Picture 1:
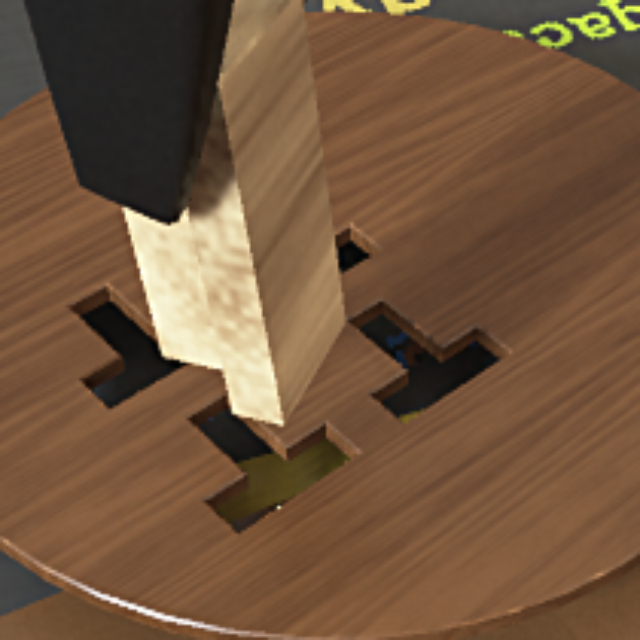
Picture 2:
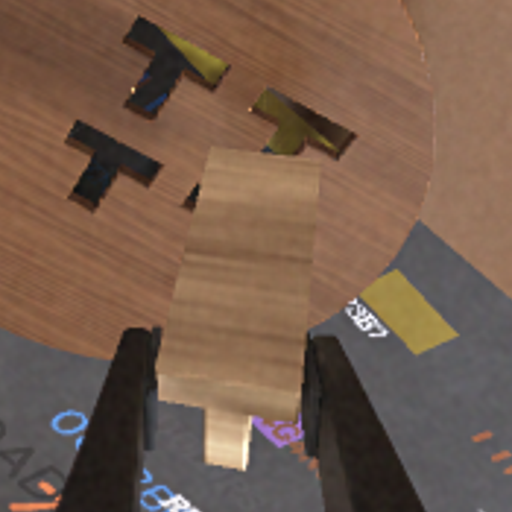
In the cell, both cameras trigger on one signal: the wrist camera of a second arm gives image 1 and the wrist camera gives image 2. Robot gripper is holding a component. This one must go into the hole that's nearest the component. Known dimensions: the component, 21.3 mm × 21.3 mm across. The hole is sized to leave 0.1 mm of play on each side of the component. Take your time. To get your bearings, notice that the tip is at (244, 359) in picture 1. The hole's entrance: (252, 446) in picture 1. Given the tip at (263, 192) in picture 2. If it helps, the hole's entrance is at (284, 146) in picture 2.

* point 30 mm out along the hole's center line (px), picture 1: (230, 293)
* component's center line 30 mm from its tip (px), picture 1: (206, 174)
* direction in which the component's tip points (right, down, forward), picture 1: [0.01, 0.64, 0.76]
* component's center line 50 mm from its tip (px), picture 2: (225, 423)
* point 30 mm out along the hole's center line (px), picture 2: (277, 244)
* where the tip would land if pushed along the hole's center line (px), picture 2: (267, 150)
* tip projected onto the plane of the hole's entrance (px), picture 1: (254, 426)
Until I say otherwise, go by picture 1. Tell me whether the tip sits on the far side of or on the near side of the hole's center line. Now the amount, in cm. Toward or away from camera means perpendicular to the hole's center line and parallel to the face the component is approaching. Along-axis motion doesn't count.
far side, 0.38 cm
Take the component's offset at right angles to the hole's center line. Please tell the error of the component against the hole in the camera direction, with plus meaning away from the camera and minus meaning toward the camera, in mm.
+3.8 mm
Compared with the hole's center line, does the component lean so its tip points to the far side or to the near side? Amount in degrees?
near side, 5°
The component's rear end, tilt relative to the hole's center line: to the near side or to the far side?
far side
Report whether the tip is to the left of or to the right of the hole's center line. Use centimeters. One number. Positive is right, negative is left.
+0.06
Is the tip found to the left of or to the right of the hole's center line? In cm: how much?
right, 0.06 cm
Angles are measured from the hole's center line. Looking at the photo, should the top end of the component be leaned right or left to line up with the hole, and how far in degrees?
Right, 3°
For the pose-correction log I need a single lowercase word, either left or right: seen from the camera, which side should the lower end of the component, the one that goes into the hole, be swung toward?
left
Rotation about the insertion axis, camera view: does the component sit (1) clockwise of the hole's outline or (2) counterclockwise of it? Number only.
2
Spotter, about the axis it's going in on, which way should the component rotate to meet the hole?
Clockwise
